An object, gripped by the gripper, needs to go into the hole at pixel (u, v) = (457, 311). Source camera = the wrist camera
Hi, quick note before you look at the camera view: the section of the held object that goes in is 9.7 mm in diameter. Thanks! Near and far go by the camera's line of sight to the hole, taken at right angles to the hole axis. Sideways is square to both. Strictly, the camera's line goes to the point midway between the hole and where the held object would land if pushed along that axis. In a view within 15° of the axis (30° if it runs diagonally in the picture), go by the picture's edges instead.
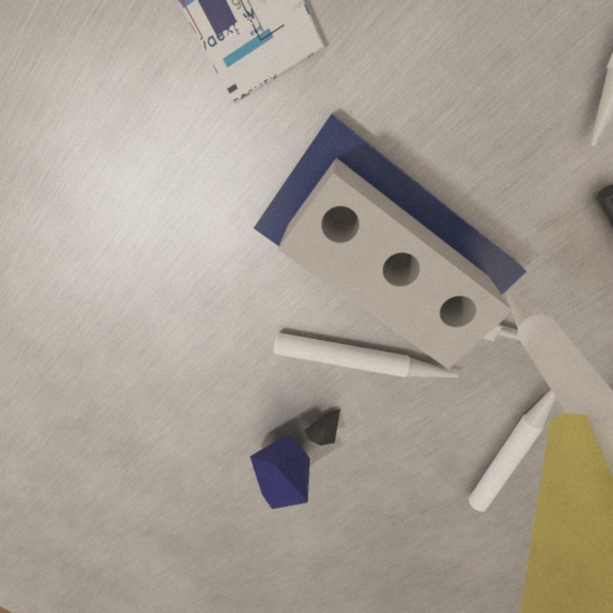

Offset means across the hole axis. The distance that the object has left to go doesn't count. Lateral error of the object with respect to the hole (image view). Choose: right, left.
Right
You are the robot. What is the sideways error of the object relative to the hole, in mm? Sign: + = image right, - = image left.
+18.8 mm
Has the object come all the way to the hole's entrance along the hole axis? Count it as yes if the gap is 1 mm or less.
No
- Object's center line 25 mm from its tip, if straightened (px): [535, 327]
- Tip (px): [509, 292]
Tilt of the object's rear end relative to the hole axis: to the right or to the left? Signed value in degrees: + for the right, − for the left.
-1
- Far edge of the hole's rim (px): [466, 324]
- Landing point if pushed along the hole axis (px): [503, 285]
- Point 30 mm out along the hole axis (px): [478, 354]
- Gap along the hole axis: 6.4 mm
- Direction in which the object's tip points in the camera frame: [0.09, -0.46, 0.88]
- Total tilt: 1 degree
